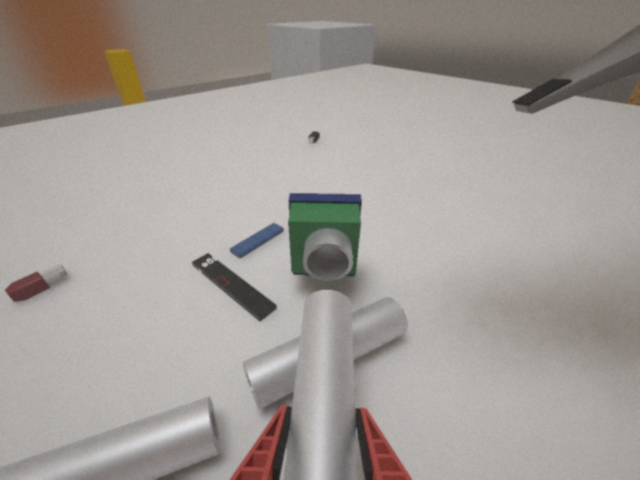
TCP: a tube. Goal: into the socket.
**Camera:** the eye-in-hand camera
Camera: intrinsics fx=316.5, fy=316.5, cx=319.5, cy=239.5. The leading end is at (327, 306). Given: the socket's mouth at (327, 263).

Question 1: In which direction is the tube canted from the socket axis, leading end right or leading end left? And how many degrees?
1° right

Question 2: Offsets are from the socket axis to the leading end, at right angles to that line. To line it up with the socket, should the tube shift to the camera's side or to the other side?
the camera's side

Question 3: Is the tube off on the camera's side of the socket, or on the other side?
the other side

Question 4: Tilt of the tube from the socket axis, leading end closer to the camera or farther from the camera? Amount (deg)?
0°

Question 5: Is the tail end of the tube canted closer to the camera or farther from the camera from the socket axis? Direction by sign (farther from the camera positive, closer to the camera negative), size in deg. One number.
0

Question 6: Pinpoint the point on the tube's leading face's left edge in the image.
(304, 305)

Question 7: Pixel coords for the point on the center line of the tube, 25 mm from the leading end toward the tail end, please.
(326, 343)

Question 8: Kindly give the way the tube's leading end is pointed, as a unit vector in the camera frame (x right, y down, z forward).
[0.05, -0.61, 0.79]

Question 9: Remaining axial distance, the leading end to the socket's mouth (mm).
35.3 mm

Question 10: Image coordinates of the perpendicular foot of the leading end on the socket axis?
(327, 303)

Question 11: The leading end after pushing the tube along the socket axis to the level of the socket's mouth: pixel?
(328, 265)
